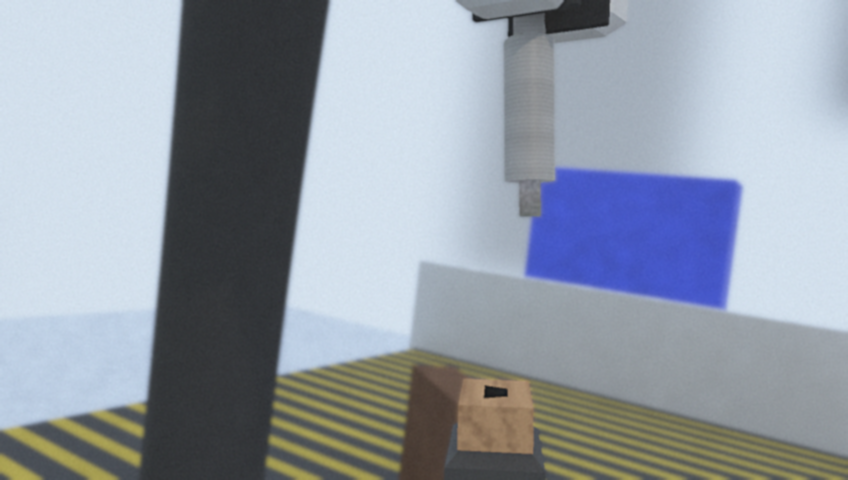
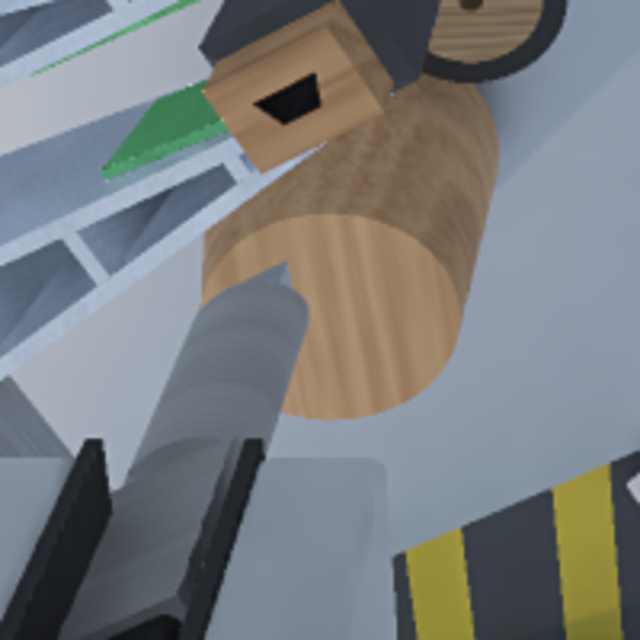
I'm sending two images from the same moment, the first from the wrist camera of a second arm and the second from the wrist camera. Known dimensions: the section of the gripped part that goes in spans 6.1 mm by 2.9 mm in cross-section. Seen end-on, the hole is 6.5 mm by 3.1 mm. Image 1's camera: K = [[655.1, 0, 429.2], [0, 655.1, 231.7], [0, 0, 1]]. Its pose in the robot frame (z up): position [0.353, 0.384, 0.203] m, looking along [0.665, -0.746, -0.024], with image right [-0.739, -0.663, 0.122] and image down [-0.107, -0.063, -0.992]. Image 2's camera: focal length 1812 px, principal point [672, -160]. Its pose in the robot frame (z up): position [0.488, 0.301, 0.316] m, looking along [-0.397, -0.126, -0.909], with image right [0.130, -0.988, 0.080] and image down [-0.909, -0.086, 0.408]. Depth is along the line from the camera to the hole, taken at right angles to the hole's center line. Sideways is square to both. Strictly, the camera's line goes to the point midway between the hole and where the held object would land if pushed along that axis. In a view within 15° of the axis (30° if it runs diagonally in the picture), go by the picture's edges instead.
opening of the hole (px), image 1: [495, 392]
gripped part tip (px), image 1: [529, 217]
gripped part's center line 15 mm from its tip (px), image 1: [529, 101]
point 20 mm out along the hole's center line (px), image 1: [498, 241]
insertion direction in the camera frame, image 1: [-0.01, 1.00, 0.04]
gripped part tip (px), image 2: [262, 290]
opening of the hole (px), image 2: [293, 102]
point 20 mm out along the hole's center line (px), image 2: [242, 226]
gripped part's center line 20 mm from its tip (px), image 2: [199, 460]
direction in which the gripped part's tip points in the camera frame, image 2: [-0.01, -0.31, 0.95]
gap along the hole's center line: 23 mm
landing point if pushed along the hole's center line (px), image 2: [318, 138]
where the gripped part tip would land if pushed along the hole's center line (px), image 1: [526, 393]
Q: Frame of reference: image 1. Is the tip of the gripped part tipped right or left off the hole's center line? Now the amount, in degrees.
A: right, 1.2°
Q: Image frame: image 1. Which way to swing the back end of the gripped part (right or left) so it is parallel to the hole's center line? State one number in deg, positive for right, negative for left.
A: 1.2
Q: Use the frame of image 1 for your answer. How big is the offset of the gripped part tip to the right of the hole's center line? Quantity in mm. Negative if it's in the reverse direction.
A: 4
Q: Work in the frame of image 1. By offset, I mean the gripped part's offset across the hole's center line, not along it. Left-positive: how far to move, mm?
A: 4 mm
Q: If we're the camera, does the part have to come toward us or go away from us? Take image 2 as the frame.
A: toward us
